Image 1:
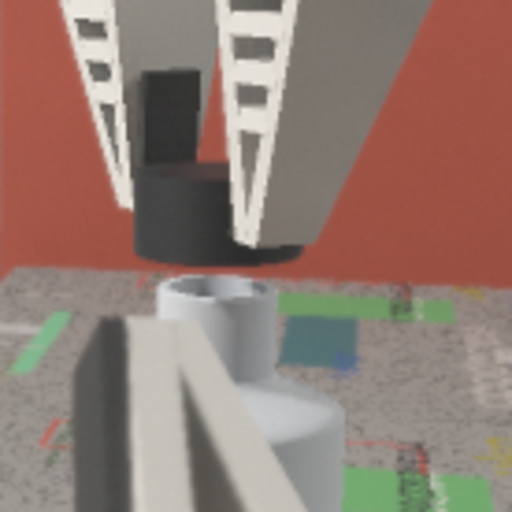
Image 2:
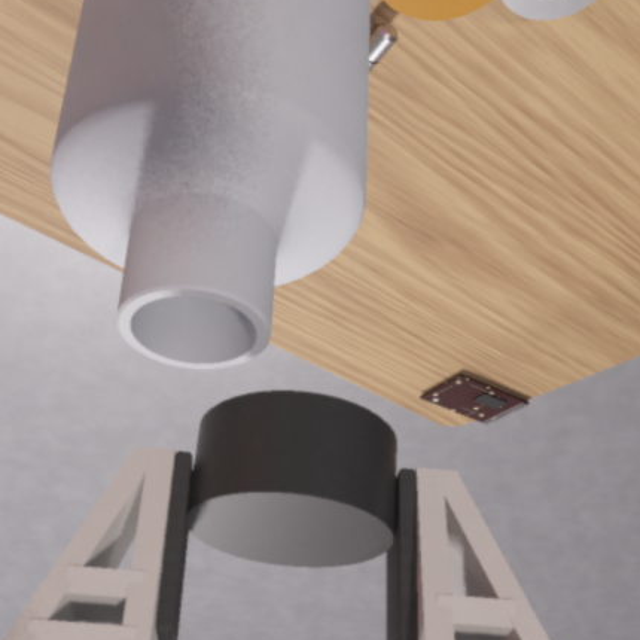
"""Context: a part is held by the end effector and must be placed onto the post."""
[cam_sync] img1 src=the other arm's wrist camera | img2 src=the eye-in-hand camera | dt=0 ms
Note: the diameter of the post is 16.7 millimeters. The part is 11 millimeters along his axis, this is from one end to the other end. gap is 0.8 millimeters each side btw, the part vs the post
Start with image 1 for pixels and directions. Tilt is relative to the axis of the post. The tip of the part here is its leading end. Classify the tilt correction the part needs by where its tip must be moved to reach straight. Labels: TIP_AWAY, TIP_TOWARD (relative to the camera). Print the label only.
TIP_AWAY
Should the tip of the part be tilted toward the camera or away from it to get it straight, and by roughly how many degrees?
Away from the camera, 2°
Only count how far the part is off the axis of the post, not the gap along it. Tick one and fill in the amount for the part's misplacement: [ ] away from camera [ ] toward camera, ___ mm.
Toward camera, 14 mm
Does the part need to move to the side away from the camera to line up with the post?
Yes
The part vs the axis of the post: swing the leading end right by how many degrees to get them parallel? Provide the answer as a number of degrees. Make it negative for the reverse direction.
-1
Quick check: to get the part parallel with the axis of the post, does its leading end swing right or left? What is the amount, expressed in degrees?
Left, 1°
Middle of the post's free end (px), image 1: (217, 287)
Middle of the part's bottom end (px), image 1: (217, 254)
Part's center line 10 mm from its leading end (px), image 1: (218, 180)
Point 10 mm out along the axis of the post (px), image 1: (219, 218)
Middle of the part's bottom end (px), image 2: (297, 436)
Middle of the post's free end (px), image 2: (193, 331)
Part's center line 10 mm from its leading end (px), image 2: (289, 520)
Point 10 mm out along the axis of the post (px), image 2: (184, 414)
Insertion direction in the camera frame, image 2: [0.07, -0.90, 0.44]
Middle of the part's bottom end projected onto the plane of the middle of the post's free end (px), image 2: (300, 376)
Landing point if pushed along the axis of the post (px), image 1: (215, 310)
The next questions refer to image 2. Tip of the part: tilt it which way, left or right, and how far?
2° to the left
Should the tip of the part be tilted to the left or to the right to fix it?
The tip should be tilted to the left.
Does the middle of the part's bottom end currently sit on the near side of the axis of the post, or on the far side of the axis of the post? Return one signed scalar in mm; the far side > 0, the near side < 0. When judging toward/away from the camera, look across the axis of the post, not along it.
8
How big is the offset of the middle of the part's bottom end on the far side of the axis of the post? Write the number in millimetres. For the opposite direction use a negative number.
8
